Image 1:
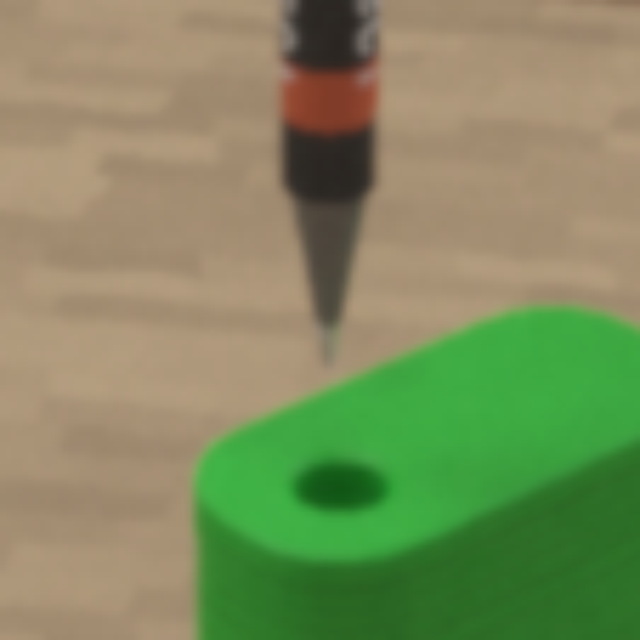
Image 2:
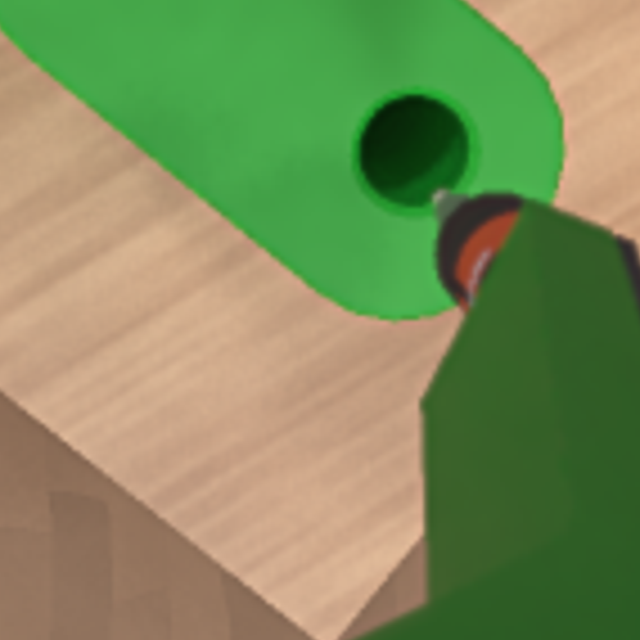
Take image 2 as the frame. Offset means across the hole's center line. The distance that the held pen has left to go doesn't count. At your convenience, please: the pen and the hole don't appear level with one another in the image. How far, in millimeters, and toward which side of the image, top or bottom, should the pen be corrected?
Toward the top, 1.2 mm
